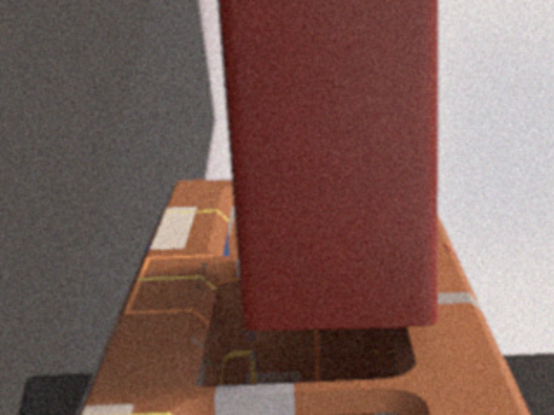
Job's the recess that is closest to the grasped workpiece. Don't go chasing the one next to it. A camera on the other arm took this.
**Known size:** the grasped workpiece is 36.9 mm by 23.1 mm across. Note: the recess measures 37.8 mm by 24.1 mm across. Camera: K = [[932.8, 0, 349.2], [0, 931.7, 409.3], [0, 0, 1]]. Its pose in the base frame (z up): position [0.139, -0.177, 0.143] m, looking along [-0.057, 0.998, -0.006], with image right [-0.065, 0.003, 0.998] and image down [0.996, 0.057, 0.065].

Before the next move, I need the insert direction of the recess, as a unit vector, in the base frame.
[0.84, 0.53, 0.08]

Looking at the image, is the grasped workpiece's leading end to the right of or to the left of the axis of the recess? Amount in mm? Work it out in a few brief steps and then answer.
Leading end at (342, 287), recess at (297, 311)
Gap along the axis ≈ 2.2 mm
Pushed straight in, it lands at (343, 302)
Its miss has a component of 46.7 px right
Scale that way ≈ 7.46 px/mm
Offset = 46.7 / 7.46 = 6.3 mm
So: Right, 6.3 mm

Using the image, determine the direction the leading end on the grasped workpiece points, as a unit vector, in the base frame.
[0.89, 0.44, 0.09]

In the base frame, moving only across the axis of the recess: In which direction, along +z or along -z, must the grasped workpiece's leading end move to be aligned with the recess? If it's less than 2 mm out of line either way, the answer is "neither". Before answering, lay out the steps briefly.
Move right ≈ -6.3 mm, along [-0.11, 0.03, 0.99]
Move to the far side ≈ -2.7 mm, along [-0.53, 0.85, -0.08]
z: -6.3 × 0.99 + -2.7 × -0.08 = -6.0 mm
So: -z

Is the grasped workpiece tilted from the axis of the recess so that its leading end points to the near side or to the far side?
Near side

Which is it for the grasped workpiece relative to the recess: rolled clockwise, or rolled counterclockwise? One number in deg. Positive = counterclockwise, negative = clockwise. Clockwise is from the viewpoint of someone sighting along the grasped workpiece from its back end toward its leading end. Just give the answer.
-4

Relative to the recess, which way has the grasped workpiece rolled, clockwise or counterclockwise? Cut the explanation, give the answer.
Clockwise

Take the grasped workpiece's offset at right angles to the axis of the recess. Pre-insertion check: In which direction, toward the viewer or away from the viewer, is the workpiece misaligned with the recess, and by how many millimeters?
Away from the viewer, 2.7 mm

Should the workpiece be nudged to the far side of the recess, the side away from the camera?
No

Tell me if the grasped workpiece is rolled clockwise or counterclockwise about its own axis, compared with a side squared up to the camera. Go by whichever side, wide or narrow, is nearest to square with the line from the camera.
Clockwise

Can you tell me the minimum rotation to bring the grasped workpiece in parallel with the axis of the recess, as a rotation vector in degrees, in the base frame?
[-1, 0, 6]
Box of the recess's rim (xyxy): [192, 259, 401, 380]
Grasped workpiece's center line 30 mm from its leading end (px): (334, 48)
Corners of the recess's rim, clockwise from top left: (216, 266), (376, 259), (401, 370), (192, 380)
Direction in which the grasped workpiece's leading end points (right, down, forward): [0.03, 0.92, 0.39]
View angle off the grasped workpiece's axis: 75°
